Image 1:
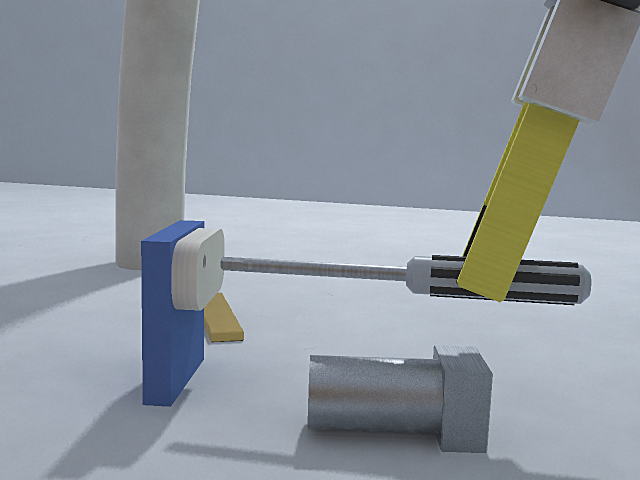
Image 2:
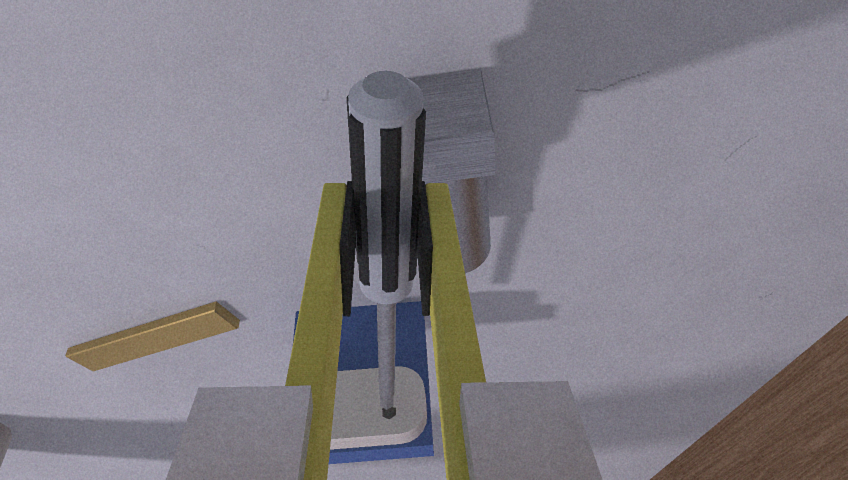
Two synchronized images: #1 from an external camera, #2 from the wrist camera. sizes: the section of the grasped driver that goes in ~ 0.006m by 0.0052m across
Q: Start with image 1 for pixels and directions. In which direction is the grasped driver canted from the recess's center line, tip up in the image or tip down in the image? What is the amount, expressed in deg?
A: up, 0.7°

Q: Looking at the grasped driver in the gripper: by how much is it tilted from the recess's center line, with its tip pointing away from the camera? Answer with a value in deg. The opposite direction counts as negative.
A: 6.0

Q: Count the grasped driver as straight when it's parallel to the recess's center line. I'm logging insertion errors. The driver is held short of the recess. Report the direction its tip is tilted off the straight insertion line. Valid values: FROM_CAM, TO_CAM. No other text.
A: FROM_CAM

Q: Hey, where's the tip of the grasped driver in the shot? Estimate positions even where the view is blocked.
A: (222,263)

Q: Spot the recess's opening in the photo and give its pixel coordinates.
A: (204,262)

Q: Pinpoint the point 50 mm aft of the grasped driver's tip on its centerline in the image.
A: (336,270)

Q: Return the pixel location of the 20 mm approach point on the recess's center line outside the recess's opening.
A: (250,264)

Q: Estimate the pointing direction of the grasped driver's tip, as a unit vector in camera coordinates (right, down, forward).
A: [-0.98, -0.05, 0.17]

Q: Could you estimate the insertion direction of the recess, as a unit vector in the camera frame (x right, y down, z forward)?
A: [-1.00, -0.04, 0.07]

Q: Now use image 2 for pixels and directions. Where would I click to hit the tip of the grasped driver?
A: (386,403)

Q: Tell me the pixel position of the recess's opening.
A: (388,411)

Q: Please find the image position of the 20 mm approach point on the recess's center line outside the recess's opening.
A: (383,389)

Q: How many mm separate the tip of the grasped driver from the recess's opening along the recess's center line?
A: 7.6 mm

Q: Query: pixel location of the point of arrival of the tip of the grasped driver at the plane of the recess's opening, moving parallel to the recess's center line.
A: (388,411)

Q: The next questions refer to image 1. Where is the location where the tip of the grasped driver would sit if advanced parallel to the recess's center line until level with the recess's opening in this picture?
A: (204,262)

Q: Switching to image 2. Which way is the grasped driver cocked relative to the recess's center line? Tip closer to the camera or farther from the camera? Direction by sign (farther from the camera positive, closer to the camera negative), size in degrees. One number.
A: 1.8

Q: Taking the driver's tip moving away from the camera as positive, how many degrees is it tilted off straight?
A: 1.8°
